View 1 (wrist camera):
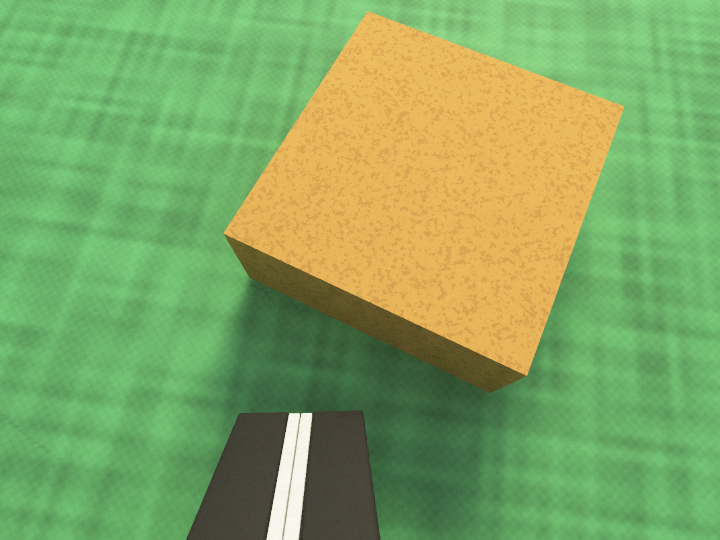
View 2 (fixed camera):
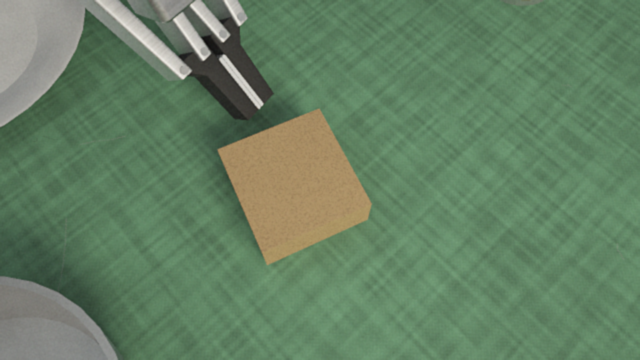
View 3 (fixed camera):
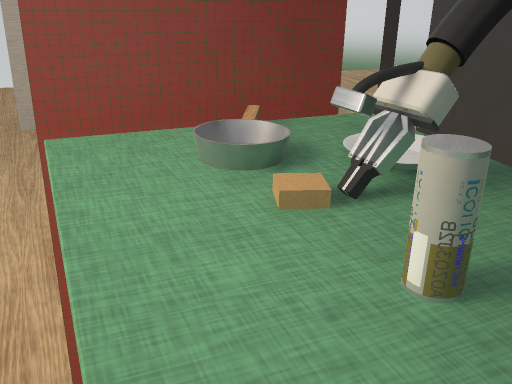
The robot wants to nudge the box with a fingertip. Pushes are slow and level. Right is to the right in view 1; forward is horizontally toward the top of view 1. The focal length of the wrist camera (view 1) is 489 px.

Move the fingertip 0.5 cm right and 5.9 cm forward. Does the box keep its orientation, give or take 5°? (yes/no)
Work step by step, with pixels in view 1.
The push goes from (303, 451) to (336, 183).
In view 1, it goes mostly up.
The center of mass is at (427, 196). Projected to the push's height, it's at (424, 207).
The push's line passes left of the center of mass.
Pushing up, left of the center of mass, turns it clockwise.
Answer: no
